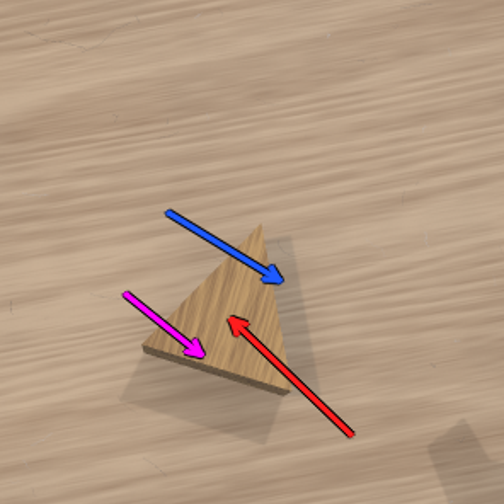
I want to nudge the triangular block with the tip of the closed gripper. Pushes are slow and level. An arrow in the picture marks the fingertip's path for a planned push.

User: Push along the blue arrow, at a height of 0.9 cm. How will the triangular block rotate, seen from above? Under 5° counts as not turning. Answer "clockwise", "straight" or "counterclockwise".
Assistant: clockwise
